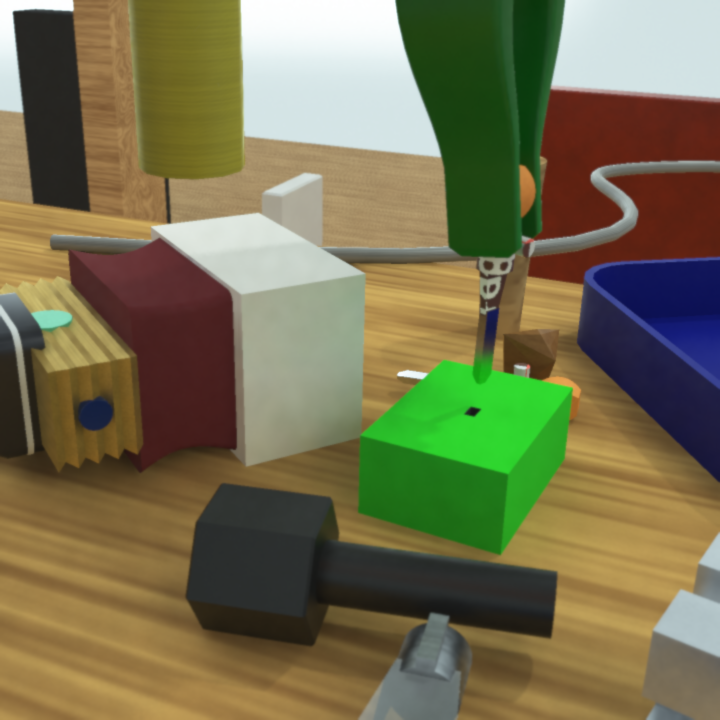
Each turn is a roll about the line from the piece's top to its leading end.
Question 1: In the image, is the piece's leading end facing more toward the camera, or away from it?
away

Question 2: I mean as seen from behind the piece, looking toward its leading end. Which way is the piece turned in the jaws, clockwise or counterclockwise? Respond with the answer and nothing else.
clockwise
